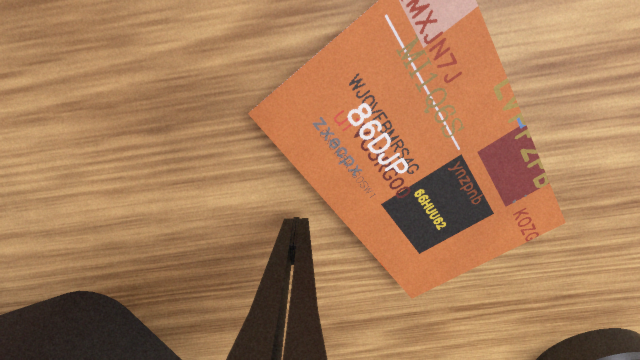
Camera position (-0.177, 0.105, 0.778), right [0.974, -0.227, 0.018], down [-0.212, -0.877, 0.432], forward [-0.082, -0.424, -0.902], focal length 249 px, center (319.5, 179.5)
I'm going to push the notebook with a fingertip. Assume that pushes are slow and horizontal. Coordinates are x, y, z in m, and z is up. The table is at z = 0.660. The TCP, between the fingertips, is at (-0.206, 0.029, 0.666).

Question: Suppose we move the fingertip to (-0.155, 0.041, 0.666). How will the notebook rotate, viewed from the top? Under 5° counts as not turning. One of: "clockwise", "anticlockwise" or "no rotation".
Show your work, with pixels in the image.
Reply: The push goes from (296, 225) to (389, 186).
In the image, it goes mostly right.
The center of mass is at (420, 169).
The push's line passes through the center of mass.
Pushing right, through the center of mass, slides it with almost no turn.
Answer: no rotation
